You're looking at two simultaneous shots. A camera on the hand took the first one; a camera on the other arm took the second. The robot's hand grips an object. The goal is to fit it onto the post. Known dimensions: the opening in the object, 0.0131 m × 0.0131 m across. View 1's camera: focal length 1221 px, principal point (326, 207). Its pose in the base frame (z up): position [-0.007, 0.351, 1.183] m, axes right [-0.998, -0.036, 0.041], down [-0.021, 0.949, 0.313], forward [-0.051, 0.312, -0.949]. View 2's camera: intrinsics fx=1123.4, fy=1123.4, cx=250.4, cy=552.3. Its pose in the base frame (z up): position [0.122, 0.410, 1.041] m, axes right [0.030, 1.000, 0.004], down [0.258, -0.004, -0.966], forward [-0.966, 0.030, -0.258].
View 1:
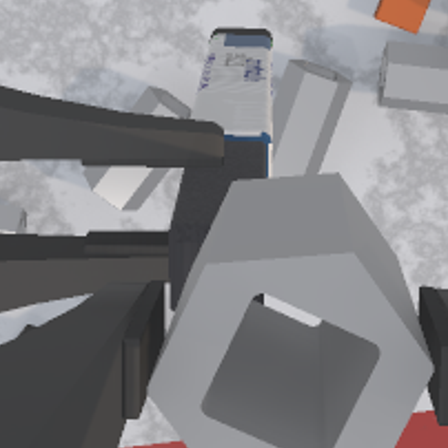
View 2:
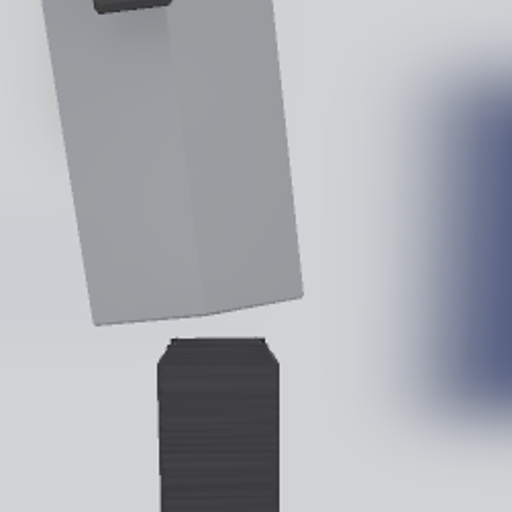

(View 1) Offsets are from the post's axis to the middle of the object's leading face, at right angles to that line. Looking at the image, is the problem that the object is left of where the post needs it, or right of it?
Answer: It's right of it.

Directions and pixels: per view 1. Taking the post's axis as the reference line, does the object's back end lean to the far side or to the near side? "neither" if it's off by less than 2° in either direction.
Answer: near side

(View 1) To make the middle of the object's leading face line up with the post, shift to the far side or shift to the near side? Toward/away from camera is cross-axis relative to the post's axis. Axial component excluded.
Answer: far side

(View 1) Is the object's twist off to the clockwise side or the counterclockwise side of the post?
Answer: clockwise

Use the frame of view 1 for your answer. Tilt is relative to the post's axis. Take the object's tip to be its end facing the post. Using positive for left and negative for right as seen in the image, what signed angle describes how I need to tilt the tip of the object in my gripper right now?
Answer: 2°

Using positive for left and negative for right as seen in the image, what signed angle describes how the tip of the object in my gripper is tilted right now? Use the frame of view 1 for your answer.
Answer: -2°
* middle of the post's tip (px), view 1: (216, 274)
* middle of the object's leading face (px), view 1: (293, 264)
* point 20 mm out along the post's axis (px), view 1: (209, 335)
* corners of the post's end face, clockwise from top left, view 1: (176, 236), (256, 237), (255, 311), (176, 310)
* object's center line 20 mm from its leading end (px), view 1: (292, 306)
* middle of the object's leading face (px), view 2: (194, 308)
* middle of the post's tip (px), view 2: (217, 340)
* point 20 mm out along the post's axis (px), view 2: (215, 143)
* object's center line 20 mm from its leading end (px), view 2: (169, 125)
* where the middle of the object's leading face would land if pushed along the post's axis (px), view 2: (194, 334)
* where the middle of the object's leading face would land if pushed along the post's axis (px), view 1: (292, 256)

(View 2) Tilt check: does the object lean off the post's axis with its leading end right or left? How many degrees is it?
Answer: 7° right
